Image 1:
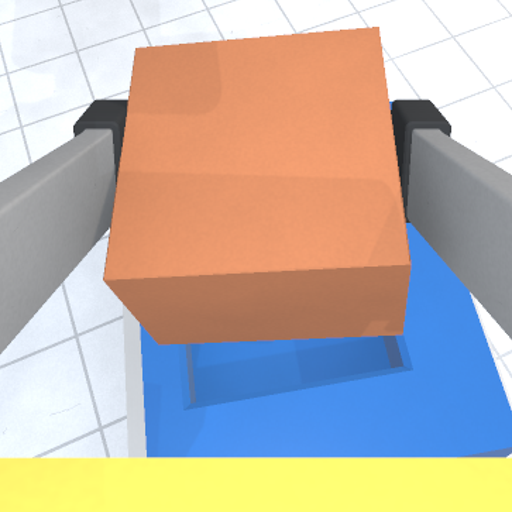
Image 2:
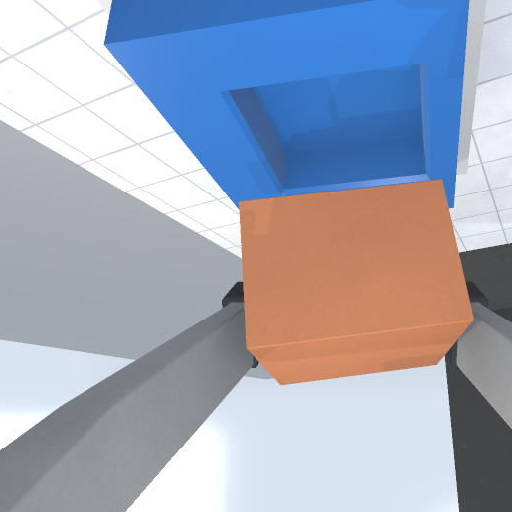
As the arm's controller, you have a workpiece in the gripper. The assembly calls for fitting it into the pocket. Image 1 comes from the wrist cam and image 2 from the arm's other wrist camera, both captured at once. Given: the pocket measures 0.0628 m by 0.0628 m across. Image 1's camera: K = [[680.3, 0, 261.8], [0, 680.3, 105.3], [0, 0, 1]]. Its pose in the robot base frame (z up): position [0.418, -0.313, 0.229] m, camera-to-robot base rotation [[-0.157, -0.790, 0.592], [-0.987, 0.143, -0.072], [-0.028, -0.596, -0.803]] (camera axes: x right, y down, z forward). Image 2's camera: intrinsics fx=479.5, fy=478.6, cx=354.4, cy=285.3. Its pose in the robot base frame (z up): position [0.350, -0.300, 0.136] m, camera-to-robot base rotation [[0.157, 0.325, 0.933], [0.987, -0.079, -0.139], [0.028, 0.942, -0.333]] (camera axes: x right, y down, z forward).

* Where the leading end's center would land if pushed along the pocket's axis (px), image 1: (278, 285)
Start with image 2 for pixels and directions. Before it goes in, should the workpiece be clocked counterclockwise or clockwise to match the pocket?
counterclockwise
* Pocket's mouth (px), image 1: (279, 279)
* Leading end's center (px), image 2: (343, 235)
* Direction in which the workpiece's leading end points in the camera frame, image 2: [-0.13, -0.93, 0.35]
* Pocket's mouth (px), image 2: (340, 142)
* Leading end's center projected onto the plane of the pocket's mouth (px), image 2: (341, 139)
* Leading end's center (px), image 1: (276, 227)
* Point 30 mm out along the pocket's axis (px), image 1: (278, 237)
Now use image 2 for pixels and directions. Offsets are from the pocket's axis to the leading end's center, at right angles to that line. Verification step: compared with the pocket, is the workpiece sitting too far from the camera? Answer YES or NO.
NO
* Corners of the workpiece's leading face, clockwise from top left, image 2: (238, 201), (442, 178), (417, 259), (272, 277)
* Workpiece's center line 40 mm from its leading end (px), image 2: (359, 347)
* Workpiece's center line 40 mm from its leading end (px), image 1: (256, 149)
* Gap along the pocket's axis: 40 mm
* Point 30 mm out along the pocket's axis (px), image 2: (341, 213)
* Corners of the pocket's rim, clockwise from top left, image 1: (172, 207), (353, 179), (404, 364), (189, 401)
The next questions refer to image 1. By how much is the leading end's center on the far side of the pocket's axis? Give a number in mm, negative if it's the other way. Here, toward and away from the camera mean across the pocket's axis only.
-2
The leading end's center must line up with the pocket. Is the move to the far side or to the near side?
Far side
